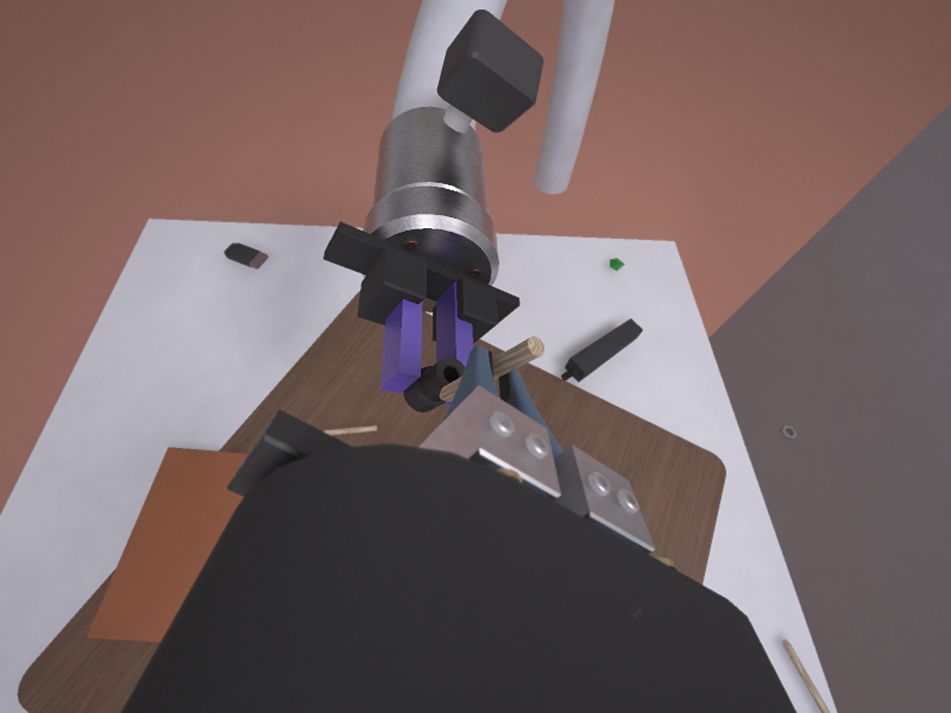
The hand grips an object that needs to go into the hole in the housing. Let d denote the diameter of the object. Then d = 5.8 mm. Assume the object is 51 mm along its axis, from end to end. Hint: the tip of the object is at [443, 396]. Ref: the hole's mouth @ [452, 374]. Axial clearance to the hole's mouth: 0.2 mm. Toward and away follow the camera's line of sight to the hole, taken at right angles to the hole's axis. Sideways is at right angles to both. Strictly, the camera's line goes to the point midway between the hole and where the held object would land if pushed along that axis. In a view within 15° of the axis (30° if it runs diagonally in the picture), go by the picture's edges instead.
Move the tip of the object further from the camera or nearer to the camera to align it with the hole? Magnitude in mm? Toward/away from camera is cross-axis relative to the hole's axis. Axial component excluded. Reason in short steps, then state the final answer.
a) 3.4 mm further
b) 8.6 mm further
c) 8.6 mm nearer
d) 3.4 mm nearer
Tip at [443, 396], hole at [452, 374]
Gap along the axis ≈ 0.2 mm
Pushed straight in, it lands at [443, 396]
Its miss has a component of 19.2 px nearer to the camera
Scale that way ≈ 2.24 px/mm
Offset = 19.2 / 2.24 = 8.6 mm
Answer: b

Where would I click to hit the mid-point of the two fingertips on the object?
[495, 361]

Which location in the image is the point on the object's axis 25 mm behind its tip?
[482, 375]

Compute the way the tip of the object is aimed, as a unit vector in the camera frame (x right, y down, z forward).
[-0.54, 0.33, 0.77]

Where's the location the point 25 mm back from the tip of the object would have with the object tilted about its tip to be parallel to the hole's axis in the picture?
[482, 374]
